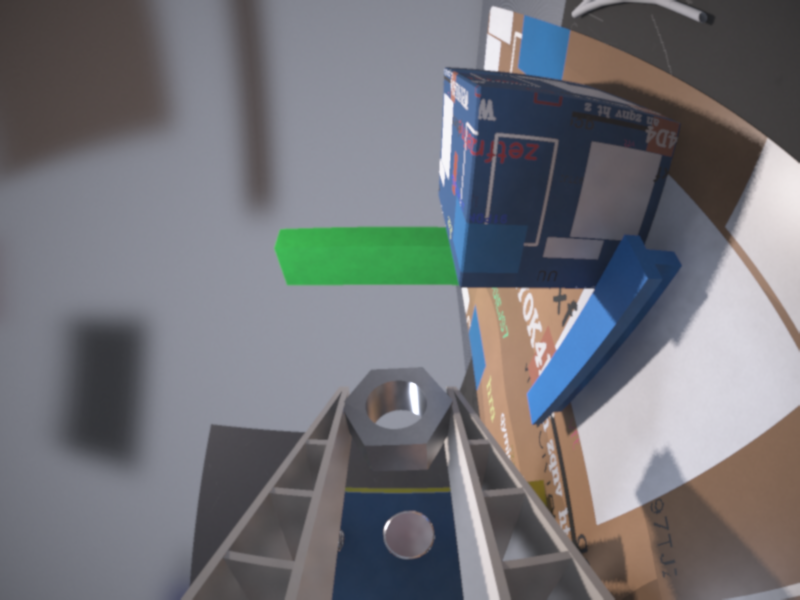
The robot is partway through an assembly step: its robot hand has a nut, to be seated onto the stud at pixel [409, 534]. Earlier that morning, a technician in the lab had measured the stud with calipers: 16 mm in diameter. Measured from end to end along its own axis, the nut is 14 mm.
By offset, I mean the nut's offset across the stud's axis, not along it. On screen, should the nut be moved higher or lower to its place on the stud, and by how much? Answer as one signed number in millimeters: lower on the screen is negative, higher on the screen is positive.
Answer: -28.7 mm

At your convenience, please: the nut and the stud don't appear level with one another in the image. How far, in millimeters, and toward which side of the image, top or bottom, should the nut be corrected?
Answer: Toward the bottom, 28.7 mm

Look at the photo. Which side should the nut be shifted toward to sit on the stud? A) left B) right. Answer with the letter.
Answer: B

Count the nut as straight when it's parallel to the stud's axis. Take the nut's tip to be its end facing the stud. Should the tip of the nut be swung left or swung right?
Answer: It should be swung left.

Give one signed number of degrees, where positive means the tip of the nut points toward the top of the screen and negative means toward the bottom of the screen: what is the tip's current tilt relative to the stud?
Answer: -15

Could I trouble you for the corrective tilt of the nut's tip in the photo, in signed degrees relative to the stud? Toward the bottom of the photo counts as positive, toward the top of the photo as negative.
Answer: -15°

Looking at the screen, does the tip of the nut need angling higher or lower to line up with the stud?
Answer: Higher
